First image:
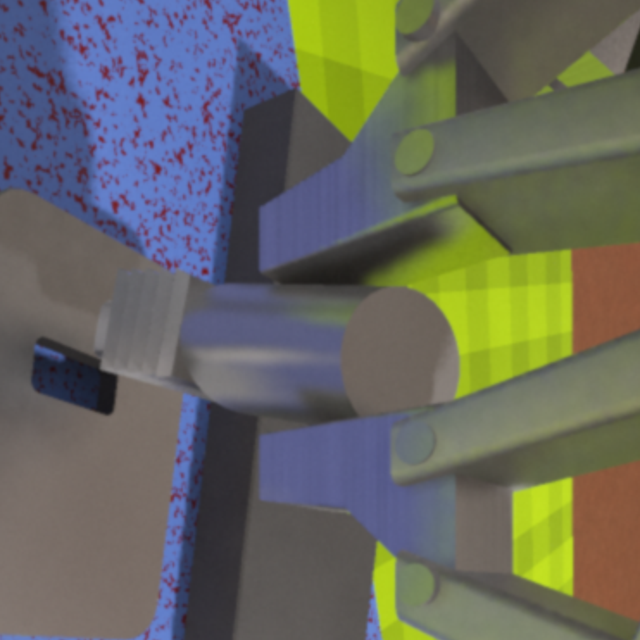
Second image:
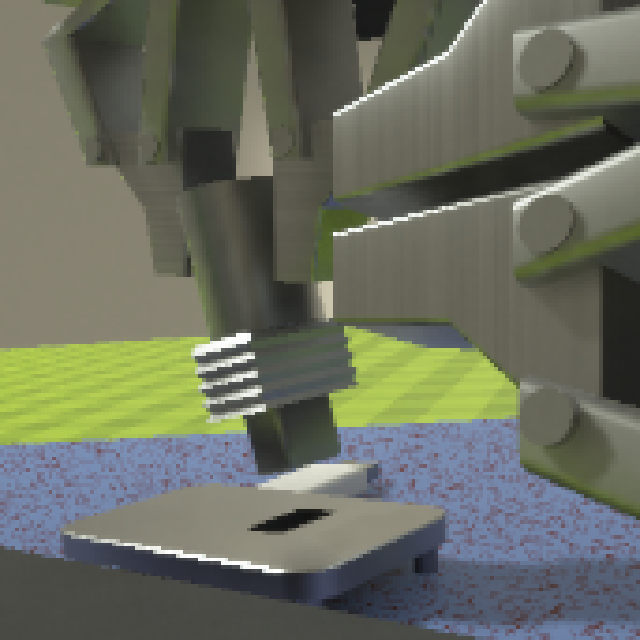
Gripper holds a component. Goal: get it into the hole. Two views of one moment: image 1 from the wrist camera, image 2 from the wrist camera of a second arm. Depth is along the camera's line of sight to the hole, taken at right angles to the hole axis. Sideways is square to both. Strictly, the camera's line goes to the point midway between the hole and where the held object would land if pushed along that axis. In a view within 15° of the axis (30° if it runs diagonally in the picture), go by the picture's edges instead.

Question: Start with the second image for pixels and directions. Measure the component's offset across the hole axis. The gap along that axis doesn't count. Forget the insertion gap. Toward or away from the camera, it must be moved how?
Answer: Away from the camera

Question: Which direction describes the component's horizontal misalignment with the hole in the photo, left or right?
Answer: Right

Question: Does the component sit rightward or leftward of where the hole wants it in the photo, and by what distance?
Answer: Rightward, 2.8 mm

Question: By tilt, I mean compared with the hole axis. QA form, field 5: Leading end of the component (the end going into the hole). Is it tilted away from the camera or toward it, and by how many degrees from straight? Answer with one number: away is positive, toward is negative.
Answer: -7.1°

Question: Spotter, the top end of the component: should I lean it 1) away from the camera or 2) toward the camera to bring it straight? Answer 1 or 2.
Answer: 2

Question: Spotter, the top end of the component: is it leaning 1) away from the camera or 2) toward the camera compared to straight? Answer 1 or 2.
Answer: 1

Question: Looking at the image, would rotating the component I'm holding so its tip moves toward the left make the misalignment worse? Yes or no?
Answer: No

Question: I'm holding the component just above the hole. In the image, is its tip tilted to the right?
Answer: Yes
